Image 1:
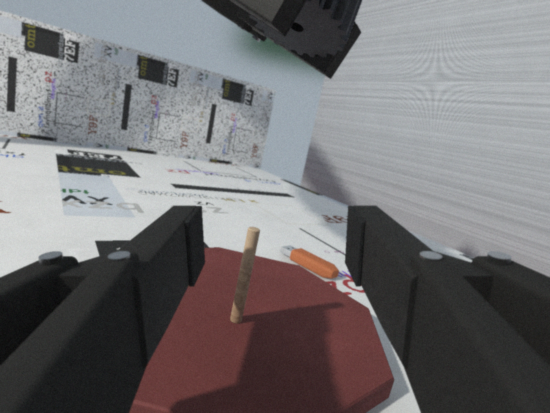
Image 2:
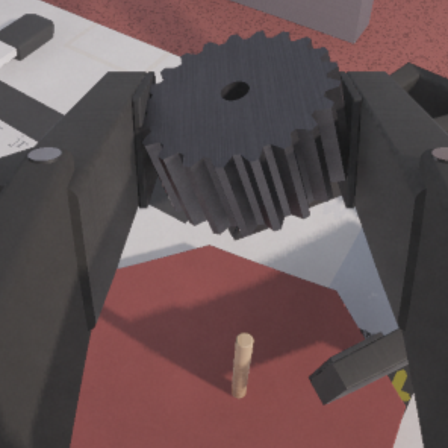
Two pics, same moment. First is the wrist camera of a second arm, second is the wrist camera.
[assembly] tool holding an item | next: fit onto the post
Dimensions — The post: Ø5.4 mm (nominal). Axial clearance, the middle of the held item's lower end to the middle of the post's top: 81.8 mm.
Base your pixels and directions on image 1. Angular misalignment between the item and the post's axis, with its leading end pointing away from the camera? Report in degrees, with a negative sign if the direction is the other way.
-14
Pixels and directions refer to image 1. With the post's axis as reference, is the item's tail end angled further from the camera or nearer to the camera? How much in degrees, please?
further, 14°
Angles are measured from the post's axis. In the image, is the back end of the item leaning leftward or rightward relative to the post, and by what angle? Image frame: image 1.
Rightward, 9°
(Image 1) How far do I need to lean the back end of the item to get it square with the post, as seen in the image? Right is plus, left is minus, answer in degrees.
-9°
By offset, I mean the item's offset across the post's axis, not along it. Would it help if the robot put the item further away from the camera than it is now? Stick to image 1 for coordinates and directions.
No
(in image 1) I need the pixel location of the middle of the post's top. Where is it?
[254, 228]
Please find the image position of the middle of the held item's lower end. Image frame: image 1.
[296, 27]
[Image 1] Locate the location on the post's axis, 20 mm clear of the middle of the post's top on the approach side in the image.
[263, 183]
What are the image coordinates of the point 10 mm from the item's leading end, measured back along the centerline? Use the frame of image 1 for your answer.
[305, 3]
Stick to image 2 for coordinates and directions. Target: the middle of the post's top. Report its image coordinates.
[244, 339]
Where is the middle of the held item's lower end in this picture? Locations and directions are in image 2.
[257, 159]
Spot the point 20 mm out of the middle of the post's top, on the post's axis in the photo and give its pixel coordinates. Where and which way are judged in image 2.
[248, 308]
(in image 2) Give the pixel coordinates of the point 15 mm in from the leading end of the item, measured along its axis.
[239, 105]
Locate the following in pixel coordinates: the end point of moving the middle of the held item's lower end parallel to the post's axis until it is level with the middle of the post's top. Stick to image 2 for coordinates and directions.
[239, 339]
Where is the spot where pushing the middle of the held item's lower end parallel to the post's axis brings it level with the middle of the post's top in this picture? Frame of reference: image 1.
[256, 228]
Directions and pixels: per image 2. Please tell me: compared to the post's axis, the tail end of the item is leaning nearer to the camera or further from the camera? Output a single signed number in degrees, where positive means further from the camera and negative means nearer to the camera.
0
